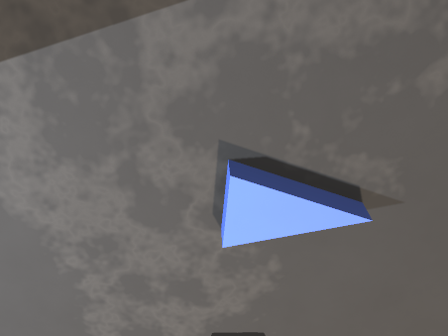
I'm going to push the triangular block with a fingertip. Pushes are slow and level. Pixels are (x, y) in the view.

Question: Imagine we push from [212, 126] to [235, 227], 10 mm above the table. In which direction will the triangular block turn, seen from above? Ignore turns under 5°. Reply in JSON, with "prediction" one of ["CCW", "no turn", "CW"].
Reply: {"prediction": "CCW"}
